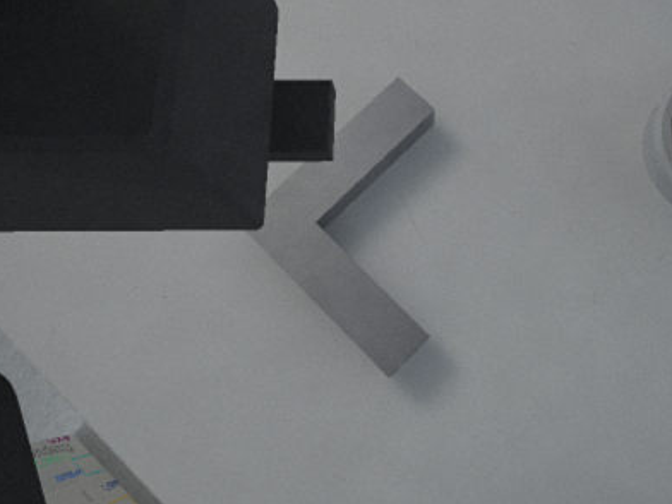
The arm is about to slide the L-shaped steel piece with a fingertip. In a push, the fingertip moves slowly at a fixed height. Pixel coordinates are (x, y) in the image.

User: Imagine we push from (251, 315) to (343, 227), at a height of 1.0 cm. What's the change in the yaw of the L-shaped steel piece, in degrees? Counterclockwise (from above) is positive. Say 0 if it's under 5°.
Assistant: 0
